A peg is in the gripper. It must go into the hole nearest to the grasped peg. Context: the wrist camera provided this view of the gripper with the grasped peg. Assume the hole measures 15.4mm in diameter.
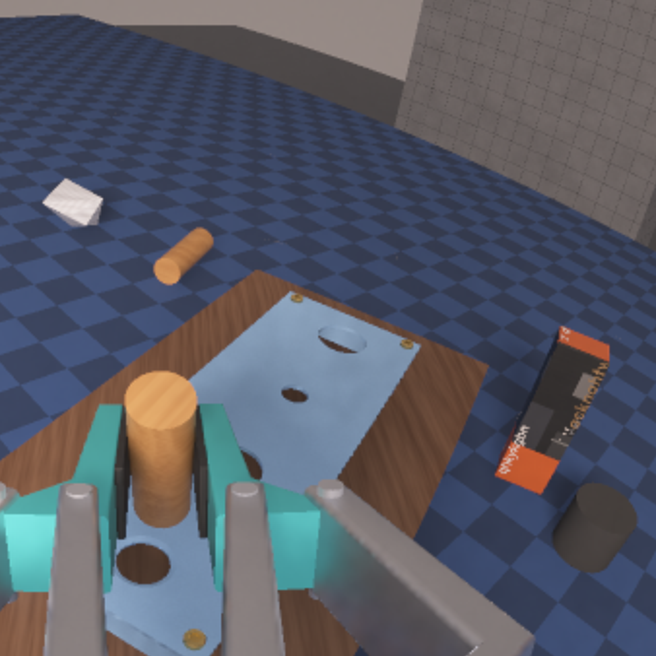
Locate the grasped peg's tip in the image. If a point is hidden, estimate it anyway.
[161, 502]

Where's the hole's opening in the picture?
[143, 560]

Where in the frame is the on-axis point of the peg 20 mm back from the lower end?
[161, 462]

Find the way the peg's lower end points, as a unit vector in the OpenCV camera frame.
[-0.03, 0.67, 0.74]

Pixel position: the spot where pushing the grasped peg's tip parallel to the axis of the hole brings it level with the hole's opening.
[152, 561]

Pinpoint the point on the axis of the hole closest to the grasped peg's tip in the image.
[151, 502]

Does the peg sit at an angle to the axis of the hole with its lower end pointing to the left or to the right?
Right

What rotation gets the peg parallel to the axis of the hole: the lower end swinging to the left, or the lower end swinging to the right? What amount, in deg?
4° left

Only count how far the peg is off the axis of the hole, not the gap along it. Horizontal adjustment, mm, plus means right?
-3 mm

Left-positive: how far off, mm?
-3 mm

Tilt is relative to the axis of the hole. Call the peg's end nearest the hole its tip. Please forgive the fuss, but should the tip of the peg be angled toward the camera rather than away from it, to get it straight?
Yes
